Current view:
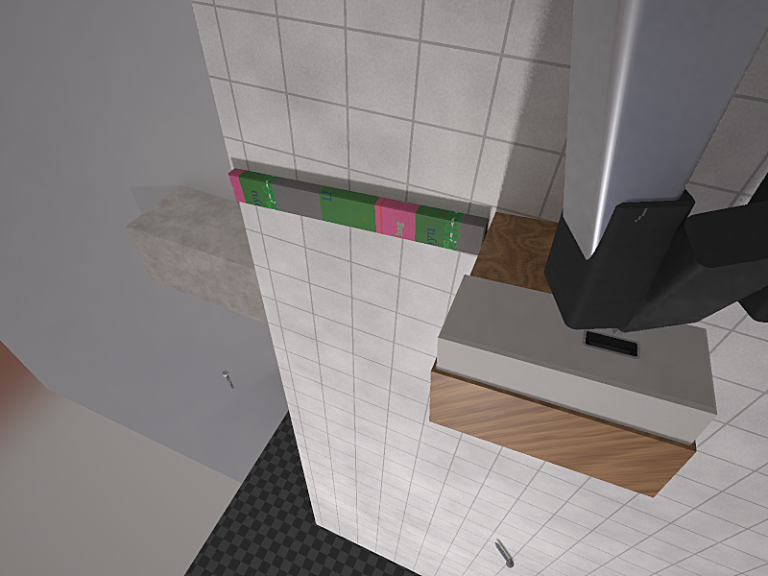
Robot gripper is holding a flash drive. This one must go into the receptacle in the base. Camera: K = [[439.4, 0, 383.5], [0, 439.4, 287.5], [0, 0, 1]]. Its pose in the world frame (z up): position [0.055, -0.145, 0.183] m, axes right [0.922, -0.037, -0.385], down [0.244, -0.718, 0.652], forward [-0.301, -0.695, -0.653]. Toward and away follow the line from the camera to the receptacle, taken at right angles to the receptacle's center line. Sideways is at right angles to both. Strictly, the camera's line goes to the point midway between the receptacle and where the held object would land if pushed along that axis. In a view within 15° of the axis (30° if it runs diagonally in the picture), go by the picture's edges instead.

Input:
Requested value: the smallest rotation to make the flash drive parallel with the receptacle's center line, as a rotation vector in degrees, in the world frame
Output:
[-31, -1, -1]
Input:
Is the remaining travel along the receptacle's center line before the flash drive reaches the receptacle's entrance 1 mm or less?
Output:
no
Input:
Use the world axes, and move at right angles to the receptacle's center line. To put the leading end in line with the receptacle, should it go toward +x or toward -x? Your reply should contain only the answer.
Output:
-x
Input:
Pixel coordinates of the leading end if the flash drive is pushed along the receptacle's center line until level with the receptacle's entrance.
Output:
[622, 352]
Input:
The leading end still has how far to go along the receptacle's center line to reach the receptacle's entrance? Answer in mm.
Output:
12 mm
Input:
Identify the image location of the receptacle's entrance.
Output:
[611, 343]
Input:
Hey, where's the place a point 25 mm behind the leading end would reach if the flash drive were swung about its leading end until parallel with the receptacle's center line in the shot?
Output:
[682, 236]
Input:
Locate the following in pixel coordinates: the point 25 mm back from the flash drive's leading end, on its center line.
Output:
[675, 293]
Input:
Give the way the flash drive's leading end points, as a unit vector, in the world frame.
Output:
[0.03, -0.85, -0.52]
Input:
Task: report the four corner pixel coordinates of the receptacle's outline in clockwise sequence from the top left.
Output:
[586, 330], [637, 343], [637, 357], [585, 344]
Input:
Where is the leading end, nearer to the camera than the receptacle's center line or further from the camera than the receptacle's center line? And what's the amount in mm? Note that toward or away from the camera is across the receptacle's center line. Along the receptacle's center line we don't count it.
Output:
nearer, 1 mm
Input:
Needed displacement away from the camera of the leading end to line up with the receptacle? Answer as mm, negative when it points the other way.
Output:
+1
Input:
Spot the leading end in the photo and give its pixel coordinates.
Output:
[638, 322]
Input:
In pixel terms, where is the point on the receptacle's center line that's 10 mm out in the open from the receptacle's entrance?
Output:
[623, 317]
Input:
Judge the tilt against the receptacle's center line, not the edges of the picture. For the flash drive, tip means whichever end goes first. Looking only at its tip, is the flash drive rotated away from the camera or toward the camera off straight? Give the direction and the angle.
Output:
Away from the camera, 31°
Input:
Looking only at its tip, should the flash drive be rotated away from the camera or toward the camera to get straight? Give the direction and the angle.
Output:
Toward the camera, 31°
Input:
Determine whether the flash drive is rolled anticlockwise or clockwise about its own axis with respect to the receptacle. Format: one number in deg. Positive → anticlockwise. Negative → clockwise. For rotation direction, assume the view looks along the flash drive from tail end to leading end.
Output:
+24
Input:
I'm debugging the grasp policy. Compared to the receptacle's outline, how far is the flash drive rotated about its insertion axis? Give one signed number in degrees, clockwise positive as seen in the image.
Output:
-24°
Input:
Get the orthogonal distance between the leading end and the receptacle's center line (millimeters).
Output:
3 mm
